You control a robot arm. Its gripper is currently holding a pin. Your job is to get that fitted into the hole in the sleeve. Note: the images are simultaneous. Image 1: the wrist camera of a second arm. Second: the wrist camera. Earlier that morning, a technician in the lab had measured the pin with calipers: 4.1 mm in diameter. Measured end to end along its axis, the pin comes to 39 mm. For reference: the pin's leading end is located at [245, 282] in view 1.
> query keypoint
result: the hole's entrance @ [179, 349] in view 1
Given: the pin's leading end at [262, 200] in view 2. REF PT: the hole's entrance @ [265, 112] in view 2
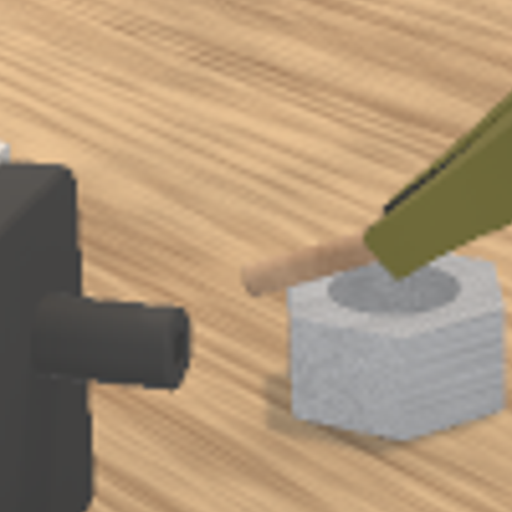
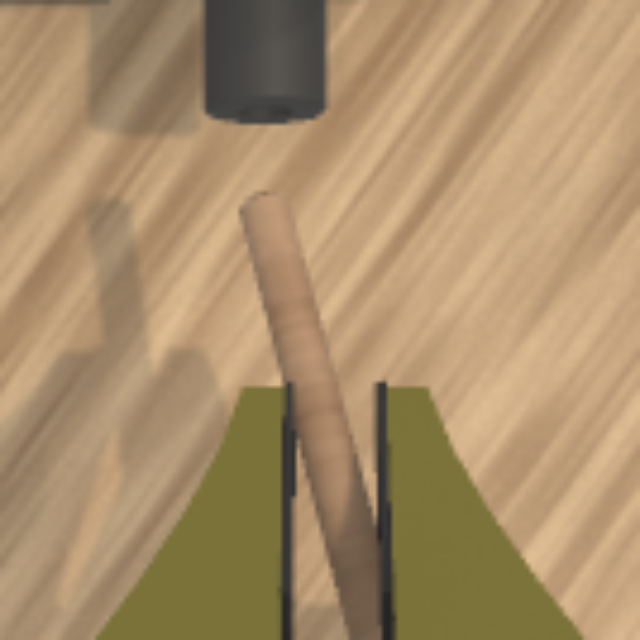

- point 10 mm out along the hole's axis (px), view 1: [254, 356]
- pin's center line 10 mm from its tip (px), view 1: [321, 260]
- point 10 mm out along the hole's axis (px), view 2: [266, 227]
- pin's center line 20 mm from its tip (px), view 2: [322, 427]
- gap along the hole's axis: 9.2 mm
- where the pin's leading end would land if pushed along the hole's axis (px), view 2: [261, 87]
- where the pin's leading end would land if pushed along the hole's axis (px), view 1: [176, 276]
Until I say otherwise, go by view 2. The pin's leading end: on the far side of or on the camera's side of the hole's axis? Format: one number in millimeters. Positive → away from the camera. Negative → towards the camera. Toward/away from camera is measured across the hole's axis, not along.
-10.1
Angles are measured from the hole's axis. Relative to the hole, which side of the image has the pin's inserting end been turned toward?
Left
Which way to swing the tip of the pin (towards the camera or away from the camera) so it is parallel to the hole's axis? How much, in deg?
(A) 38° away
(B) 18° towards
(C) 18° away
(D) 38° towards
B
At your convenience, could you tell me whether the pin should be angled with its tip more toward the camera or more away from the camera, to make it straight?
Toward
